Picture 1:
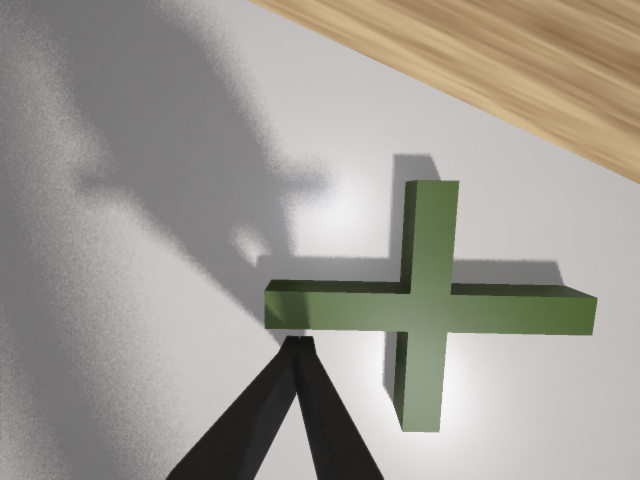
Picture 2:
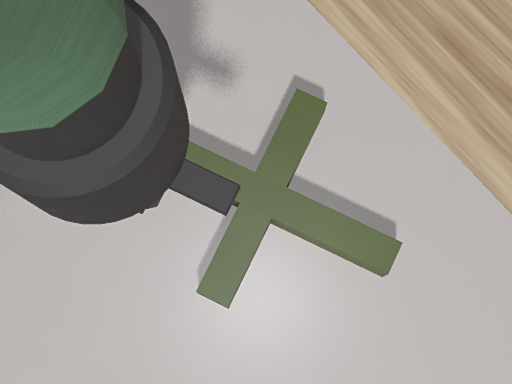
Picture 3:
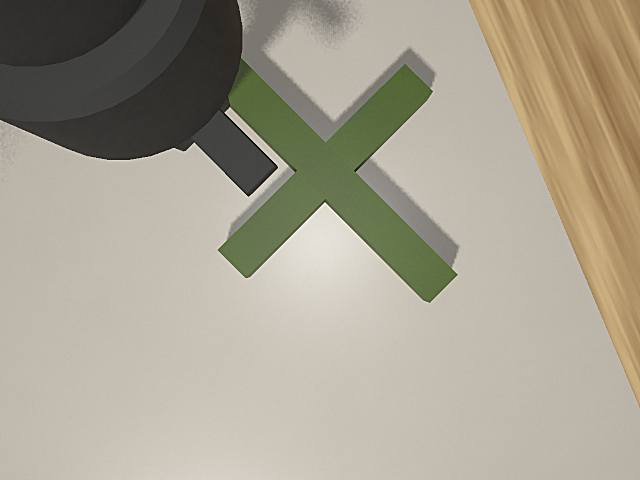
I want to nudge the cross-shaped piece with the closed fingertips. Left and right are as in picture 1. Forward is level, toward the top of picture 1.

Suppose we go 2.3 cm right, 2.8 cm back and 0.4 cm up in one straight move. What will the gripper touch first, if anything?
Nothing
